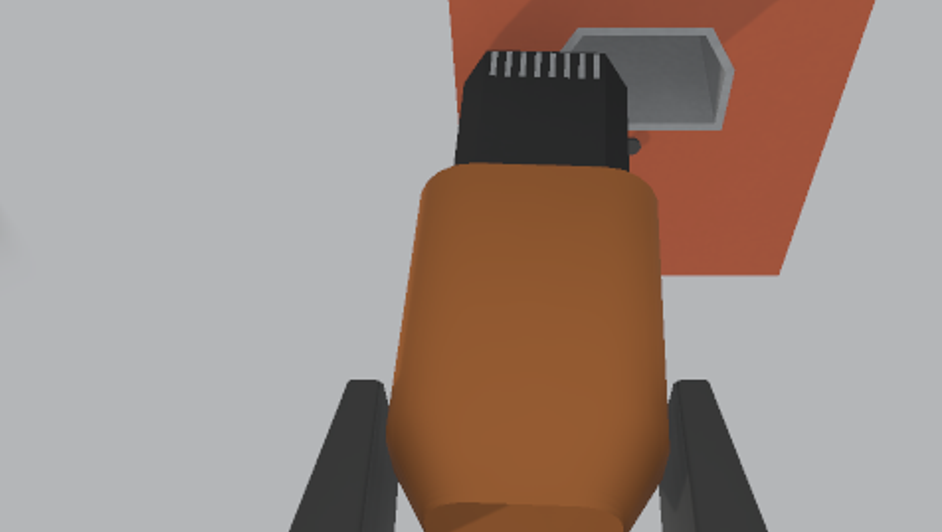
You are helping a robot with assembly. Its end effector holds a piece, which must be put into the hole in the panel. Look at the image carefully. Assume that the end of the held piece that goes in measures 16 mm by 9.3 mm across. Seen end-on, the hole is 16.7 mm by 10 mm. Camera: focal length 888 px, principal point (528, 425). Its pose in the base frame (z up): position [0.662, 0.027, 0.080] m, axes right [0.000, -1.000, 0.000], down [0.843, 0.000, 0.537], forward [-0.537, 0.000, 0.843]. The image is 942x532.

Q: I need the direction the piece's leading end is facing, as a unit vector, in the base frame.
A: [-1.00, -0.04, -0.01]
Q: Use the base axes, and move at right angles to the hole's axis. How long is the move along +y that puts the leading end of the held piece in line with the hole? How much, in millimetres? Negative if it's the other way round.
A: -9
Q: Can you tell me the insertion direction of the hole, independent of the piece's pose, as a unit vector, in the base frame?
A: [-1.00, 0.00, 0.00]
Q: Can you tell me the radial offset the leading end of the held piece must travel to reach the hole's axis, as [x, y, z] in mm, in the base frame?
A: [0.0, -9.2, -0.8]
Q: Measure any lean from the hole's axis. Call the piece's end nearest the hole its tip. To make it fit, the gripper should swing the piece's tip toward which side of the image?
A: Left
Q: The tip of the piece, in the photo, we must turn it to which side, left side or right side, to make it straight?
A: left
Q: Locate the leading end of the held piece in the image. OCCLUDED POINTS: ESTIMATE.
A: (545, 91)
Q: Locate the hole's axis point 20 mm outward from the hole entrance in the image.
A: (654, 228)
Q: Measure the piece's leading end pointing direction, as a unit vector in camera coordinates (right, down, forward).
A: [0.04, -0.85, 0.53]
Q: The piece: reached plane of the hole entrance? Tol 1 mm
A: yes
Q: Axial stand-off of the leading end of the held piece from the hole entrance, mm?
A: 1 mm
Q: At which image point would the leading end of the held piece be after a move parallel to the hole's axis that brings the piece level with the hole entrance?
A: (545, 88)
